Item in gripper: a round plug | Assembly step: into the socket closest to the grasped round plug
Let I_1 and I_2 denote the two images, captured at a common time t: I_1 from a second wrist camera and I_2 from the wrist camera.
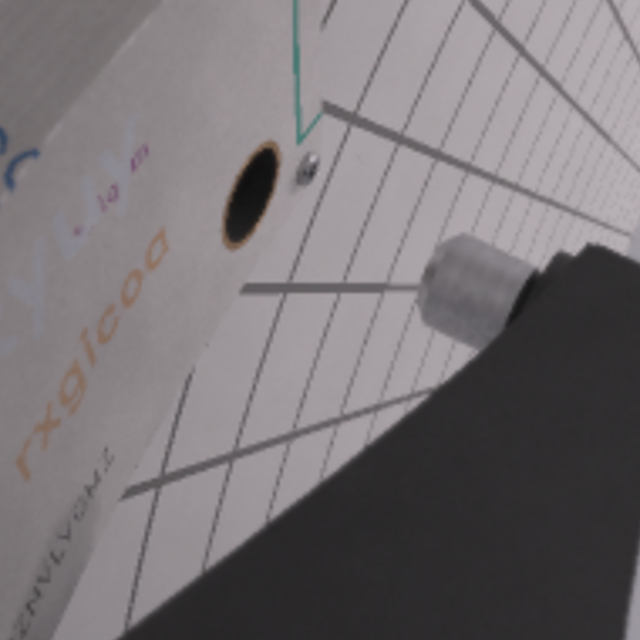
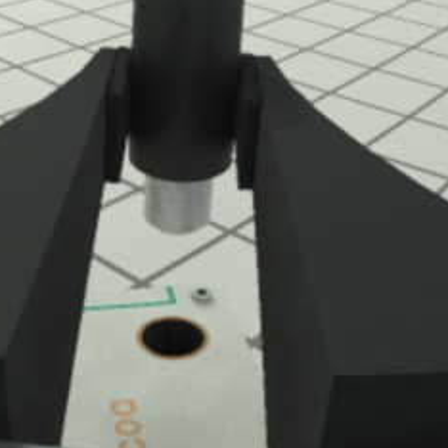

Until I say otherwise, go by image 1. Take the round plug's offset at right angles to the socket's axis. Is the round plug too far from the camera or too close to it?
Too far from the camera, by 0.7 mm.

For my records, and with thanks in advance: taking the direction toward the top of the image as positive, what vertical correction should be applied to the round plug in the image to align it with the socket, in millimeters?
-0.6 mm
